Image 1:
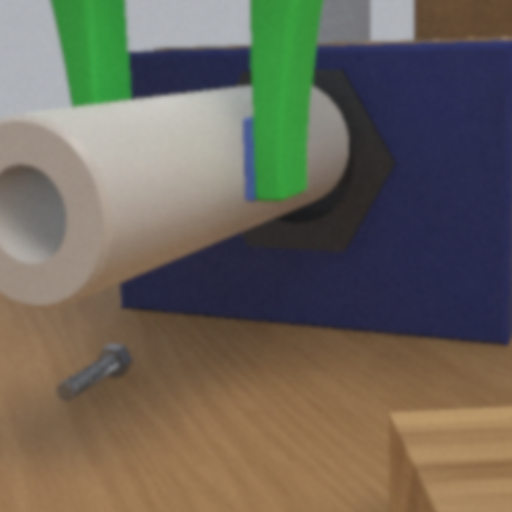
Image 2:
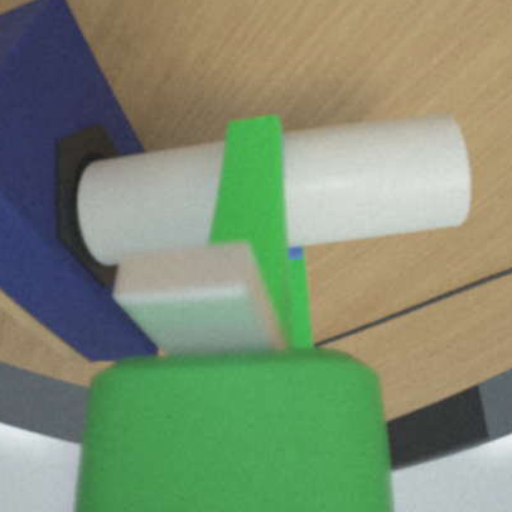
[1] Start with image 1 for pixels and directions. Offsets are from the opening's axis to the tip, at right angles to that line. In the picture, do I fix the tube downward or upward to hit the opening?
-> Fix it downward in the picture.
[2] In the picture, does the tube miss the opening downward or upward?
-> It misses upward in the picture.
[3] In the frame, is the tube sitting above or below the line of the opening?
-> Above
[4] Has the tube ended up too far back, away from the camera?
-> No
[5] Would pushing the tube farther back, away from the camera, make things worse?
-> No
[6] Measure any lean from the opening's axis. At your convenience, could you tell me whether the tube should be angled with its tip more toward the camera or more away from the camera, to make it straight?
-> Away
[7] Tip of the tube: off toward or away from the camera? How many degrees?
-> Toward, 3°
